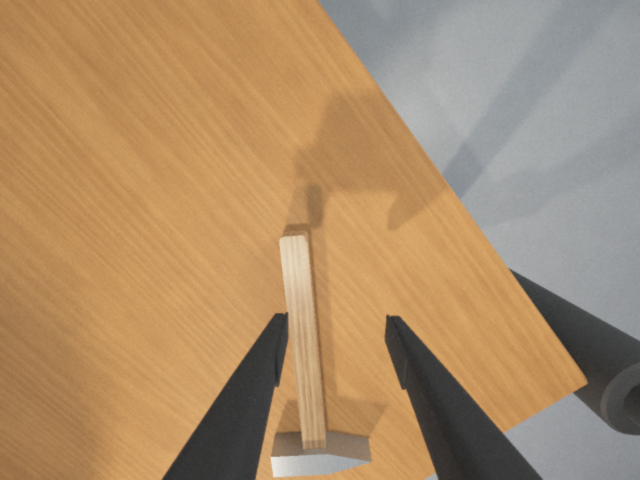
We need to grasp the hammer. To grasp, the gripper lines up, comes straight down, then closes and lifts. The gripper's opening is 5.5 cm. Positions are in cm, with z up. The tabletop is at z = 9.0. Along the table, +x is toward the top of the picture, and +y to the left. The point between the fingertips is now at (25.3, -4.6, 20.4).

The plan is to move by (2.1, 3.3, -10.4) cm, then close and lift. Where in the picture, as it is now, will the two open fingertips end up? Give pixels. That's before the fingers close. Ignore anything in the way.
(264, 243) and (326, 244)

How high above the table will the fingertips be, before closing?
1.0 cm

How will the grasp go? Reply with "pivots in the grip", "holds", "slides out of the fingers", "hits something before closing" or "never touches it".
pivots in the grip

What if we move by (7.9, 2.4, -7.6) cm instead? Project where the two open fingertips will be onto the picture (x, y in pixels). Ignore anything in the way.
(265, 177) and (338, 179)

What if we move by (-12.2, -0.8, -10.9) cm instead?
(311, 377) and (364, 378)

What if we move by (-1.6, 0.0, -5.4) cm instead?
(296, 307) and (369, 308)

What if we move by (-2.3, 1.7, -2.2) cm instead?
(267, 339) and (350, 341)

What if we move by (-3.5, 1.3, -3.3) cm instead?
(277, 345) and (355, 347)

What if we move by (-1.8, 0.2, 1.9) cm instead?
(282, 375) and (387, 377)

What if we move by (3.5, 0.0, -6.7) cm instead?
(297, 237) and (369, 238)

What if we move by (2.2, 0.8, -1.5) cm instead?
(277, 278) and (369, 280)
